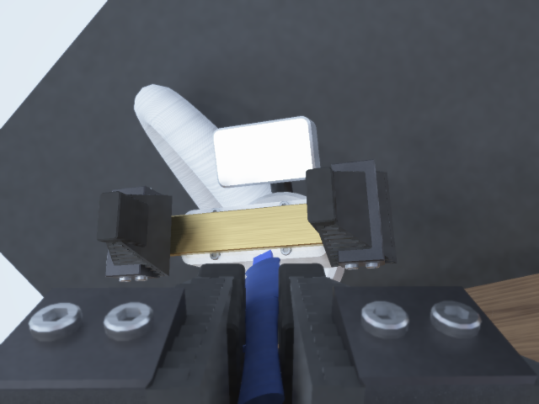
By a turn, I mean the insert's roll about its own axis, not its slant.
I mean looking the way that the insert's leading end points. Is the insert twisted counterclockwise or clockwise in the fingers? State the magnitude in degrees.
28 degrees counterclockwise
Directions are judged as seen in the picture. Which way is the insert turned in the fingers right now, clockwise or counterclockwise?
Counterclockwise
